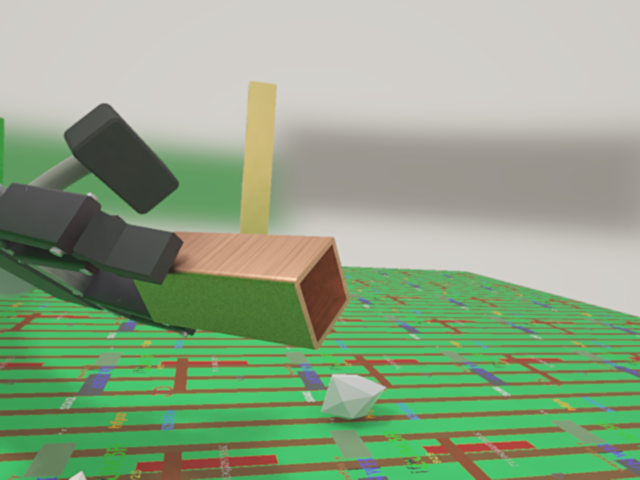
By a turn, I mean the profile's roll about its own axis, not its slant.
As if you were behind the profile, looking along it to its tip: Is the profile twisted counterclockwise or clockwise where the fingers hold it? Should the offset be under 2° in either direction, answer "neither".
Counterclockwise
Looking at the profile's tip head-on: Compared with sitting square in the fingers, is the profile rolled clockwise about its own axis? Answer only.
Yes
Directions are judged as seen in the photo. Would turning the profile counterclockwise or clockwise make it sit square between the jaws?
Counterclockwise
